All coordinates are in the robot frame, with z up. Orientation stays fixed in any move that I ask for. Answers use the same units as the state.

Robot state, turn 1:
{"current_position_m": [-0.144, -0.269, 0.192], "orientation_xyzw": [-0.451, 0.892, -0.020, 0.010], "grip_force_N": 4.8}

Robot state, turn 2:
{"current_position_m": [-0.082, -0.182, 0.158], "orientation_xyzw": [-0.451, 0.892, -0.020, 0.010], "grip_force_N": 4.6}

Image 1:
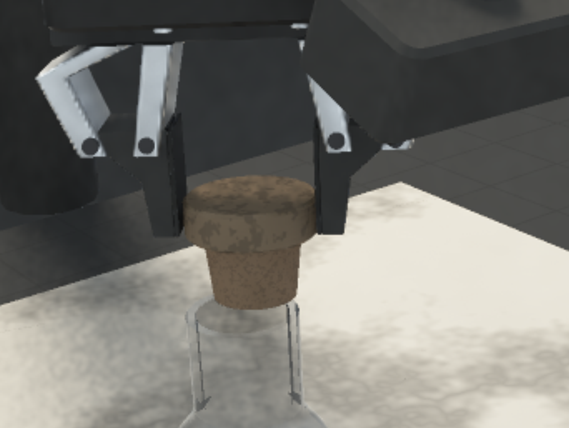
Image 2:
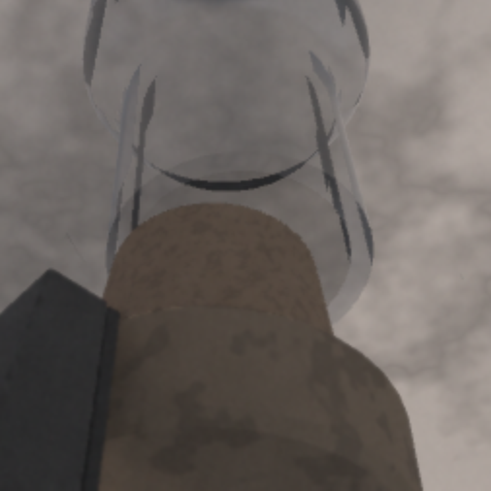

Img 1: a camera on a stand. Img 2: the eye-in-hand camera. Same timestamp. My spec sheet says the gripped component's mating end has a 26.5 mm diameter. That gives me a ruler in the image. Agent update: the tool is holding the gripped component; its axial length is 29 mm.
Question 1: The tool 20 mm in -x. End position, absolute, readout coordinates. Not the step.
[-0.102, -0.182, 0.158]

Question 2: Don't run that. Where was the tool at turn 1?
[-0.144, -0.269, 0.192]

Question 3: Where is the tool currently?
[-0.082, -0.182, 0.158]

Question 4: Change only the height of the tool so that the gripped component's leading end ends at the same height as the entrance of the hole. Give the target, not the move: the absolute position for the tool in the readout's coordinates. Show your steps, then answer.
Now at [-0.082, -0.182, 0.158]
Move by [0.000, 0.000, -0.005]
x: -0.082 + 0.000 = -0.082
y: -0.182 + 0.000 = -0.182
z: 0.158 - 0.005 = 0.153
Answer: [-0.082, -0.182, 0.153]
